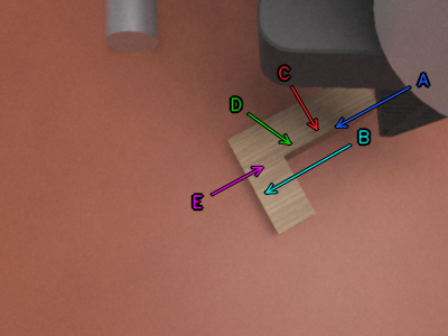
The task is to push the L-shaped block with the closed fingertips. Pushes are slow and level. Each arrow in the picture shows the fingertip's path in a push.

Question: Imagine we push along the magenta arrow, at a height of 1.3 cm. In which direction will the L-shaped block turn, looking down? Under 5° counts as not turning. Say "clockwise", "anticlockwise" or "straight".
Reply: straight
